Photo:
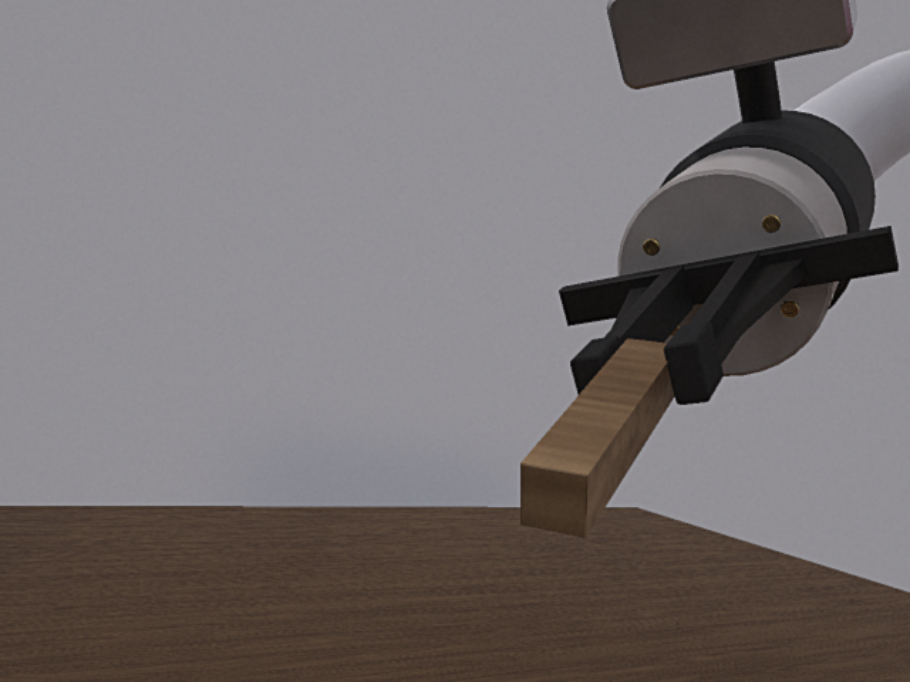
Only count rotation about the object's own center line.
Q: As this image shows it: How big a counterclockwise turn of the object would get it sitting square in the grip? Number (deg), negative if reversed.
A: 16

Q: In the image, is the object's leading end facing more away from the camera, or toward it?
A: Toward
